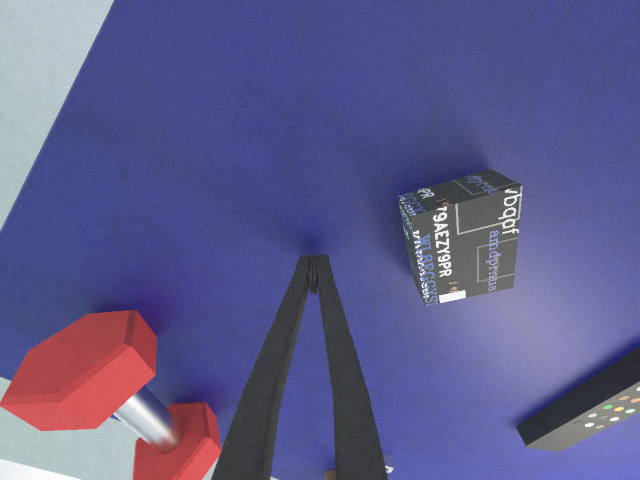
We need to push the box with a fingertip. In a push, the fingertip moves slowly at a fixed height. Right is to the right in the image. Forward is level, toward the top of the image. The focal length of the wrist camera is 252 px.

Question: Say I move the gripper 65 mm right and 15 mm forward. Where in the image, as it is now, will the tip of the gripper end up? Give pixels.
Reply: (427, 242)

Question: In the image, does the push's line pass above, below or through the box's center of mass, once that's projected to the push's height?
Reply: Through it

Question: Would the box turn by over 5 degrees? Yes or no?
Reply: No

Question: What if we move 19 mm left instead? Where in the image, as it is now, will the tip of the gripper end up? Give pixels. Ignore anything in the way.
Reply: (282, 261)

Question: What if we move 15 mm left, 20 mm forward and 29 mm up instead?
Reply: (279, 264)
